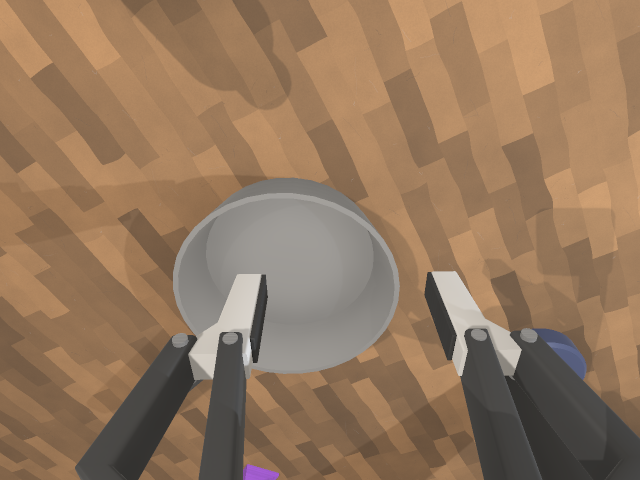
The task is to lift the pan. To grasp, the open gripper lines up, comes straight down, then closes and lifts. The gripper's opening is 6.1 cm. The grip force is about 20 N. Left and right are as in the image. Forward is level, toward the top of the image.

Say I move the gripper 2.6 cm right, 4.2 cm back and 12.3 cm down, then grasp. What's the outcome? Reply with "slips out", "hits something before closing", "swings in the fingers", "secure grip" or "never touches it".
swings in the fingers

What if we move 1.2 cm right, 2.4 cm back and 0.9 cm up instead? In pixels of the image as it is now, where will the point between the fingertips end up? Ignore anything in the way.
[376, 345]

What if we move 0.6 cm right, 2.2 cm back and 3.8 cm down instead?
[352, 273]
